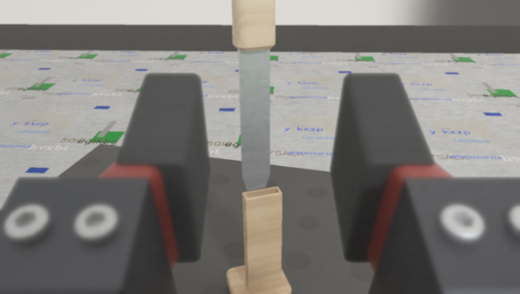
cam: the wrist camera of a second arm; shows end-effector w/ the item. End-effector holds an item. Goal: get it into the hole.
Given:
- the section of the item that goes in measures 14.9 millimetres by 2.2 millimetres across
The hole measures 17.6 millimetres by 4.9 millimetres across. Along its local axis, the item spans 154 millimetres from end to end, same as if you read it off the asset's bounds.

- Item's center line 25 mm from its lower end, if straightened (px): [255, 146]
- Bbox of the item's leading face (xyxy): [246, 186, 265, 190]
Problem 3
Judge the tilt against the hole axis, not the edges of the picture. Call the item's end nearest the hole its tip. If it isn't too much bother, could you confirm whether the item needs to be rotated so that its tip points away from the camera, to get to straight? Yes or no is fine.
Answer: Yes
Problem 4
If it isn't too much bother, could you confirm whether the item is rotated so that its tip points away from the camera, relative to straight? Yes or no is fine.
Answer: No
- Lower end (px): [256, 188]
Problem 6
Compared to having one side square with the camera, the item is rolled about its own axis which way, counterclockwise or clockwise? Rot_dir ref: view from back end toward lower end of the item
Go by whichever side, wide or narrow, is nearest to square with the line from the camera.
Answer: Counterclockwise
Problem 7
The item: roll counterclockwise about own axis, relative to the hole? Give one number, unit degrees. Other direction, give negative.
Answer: 5
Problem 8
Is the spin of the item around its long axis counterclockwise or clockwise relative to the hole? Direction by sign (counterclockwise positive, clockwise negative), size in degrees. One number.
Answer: 5
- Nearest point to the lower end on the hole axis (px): [262, 187]
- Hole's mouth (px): [262, 192]
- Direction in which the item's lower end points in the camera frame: [0.01, 0.90, 0.43]
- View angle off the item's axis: 59°
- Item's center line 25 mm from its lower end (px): [255, 145]
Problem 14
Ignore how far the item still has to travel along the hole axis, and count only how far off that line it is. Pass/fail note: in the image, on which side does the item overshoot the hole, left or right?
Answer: Left
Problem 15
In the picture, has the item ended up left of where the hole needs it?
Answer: Yes
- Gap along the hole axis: 3 mm
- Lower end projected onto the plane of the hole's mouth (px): [256, 193]
